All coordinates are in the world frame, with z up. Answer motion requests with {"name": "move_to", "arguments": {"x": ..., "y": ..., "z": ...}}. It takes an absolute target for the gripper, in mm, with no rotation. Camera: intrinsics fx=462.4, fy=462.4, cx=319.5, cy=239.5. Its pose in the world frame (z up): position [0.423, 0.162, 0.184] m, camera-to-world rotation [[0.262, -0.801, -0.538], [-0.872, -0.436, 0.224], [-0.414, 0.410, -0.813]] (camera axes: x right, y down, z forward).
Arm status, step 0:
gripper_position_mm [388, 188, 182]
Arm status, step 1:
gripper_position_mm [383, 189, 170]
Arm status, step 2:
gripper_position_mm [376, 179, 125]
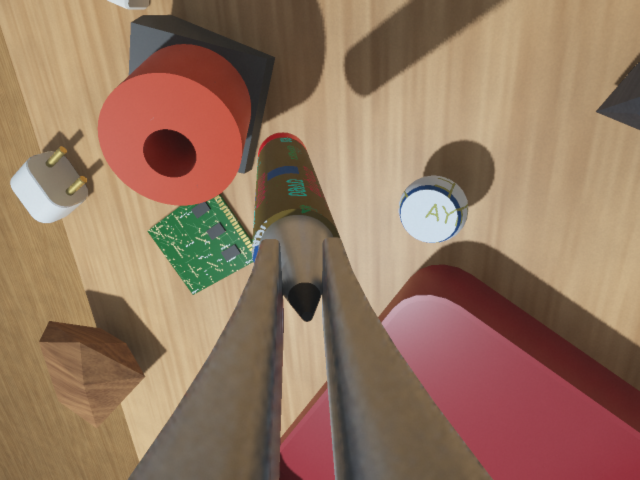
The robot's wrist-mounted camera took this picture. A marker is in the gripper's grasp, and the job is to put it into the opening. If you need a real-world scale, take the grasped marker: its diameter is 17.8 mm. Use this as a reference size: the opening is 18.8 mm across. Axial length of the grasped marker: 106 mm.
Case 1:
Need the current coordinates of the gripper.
[376, 179, 125]

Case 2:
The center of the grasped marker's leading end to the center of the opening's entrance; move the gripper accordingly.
{"name": "move_to", "arguments": {"x": 366, "y": 215, "z": 141}}
